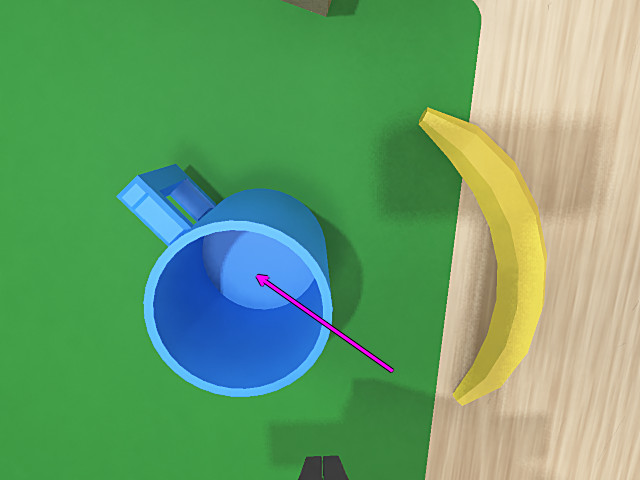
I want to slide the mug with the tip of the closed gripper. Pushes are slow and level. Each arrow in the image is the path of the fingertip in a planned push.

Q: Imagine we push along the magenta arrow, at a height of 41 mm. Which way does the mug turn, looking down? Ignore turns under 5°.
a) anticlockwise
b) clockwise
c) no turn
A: c
